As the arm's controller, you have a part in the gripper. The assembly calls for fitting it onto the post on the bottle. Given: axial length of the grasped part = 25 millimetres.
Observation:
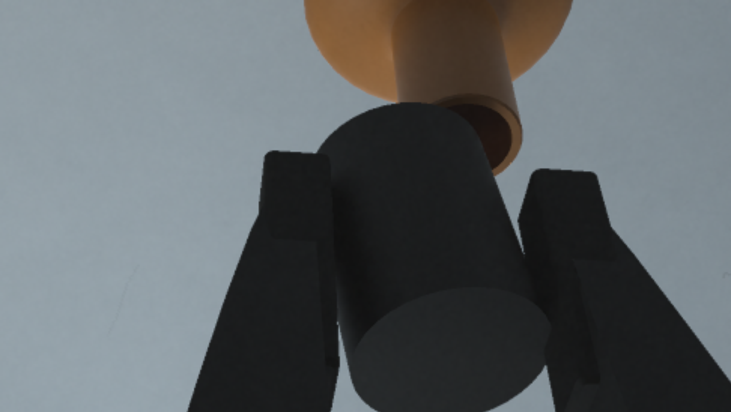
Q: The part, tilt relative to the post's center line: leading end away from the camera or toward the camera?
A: toward
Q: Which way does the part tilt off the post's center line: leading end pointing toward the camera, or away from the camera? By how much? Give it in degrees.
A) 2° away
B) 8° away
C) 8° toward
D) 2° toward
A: D
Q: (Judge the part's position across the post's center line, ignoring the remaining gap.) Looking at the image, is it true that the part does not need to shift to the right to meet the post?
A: No
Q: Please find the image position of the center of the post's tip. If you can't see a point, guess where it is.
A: x=462, y=143
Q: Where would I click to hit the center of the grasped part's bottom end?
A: x=394, y=170
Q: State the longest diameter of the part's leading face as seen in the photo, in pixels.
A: 178
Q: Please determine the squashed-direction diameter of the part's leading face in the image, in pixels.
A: 129
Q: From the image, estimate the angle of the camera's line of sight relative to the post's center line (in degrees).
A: 39
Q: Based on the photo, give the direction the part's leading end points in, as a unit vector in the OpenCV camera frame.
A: [-0.08, -0.70, 0.71]
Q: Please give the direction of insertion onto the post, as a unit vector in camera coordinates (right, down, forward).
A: [0.05, -0.70, 0.72]
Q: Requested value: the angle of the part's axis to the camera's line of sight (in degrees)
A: 42
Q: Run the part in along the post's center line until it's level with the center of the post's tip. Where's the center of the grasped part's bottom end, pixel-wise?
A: x=392, y=148
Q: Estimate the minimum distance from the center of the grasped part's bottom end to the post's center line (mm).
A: 6.9
